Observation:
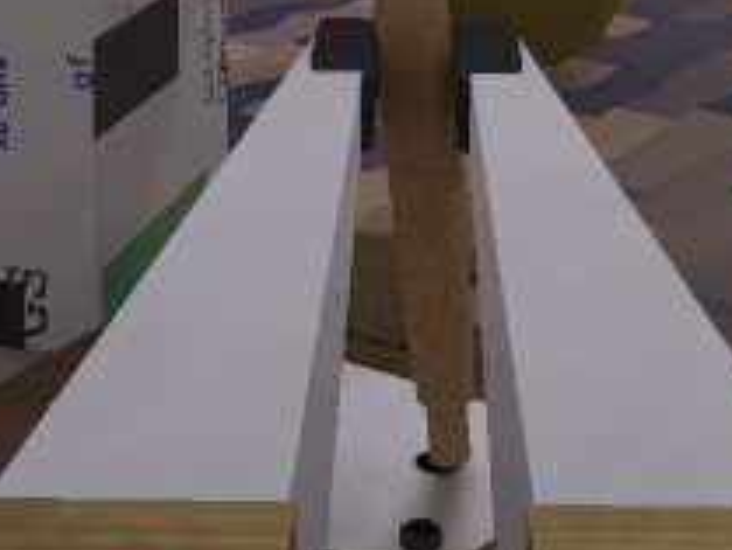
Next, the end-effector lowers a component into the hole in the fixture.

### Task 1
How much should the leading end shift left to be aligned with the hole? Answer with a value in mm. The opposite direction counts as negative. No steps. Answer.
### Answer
1.3
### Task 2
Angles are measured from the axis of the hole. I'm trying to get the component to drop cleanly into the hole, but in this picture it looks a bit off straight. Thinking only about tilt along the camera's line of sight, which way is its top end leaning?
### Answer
Away from the camera
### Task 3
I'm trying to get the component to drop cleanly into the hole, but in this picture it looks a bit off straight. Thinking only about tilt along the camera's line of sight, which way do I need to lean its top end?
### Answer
Toward the camera
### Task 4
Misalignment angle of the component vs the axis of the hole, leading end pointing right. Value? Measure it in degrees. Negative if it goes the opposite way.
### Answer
6
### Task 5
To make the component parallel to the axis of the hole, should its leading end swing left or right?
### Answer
Left
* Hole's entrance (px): (437, 461)
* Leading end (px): (450, 458)
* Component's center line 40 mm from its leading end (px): (415, 60)
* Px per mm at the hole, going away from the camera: 5.2
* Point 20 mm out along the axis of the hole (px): (440, 269)
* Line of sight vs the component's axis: 66°
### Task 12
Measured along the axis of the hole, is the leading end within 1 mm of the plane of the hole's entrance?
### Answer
Yes
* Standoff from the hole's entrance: 0.7 mm
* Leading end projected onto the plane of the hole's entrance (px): (450, 464)
